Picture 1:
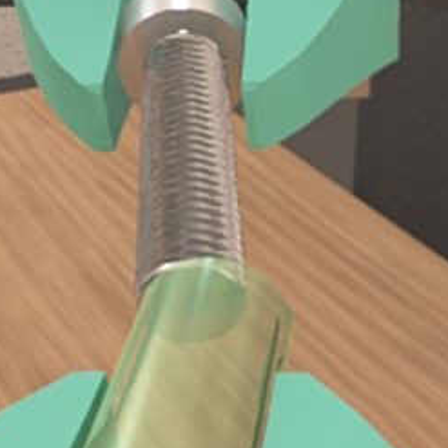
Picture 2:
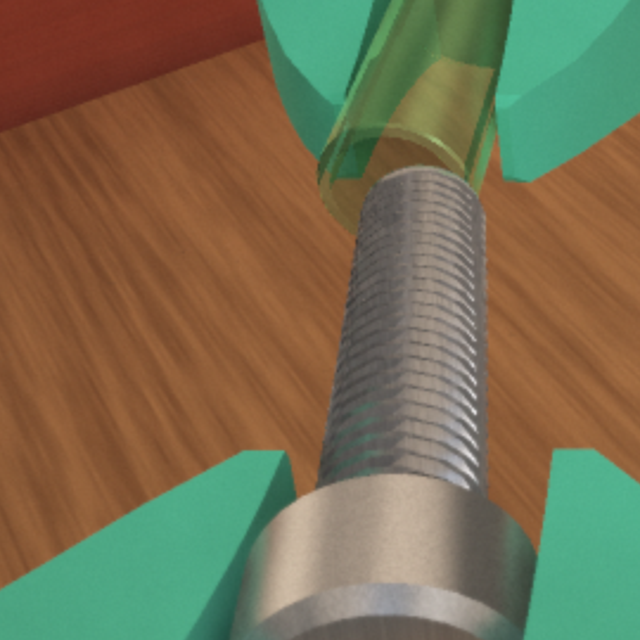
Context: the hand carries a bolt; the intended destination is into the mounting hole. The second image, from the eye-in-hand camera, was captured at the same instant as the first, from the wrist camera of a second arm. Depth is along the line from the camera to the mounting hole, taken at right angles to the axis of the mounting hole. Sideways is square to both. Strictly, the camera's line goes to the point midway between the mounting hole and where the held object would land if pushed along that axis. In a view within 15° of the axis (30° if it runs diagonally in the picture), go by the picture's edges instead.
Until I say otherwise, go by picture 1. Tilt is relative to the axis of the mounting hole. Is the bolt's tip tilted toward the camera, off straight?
No.
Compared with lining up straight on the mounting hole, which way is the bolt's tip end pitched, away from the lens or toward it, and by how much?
Away from the lens, 5°
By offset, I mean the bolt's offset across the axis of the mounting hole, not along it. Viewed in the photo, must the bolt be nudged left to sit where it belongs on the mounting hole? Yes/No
No
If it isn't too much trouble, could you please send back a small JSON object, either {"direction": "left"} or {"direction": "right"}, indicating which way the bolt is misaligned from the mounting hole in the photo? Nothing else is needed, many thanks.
{"direction": "left"}
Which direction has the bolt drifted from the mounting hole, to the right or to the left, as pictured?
It has drifted to the left.
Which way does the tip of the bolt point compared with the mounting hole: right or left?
Right
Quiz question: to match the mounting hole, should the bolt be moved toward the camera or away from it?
Toward it
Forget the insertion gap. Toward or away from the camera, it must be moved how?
Toward the camera
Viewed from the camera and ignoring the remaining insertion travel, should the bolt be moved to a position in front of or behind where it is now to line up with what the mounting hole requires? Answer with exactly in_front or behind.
in_front
